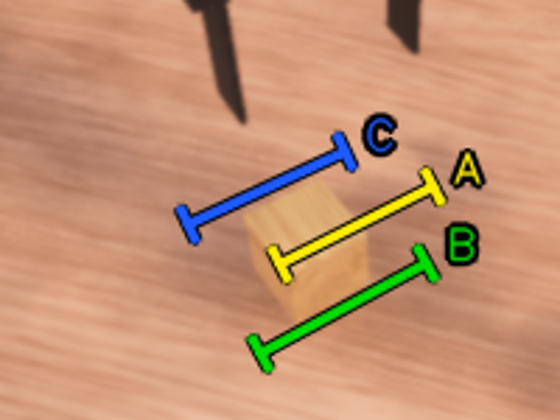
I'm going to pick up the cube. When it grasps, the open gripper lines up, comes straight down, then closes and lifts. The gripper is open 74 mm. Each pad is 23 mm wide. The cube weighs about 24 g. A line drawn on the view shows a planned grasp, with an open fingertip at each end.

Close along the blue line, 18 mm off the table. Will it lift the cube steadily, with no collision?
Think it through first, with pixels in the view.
Open fingertips: (188, 224) and (345, 151)
Way in: clear.
Between the pads: nothing. They close 8 mm to the side of it.
Answer: No
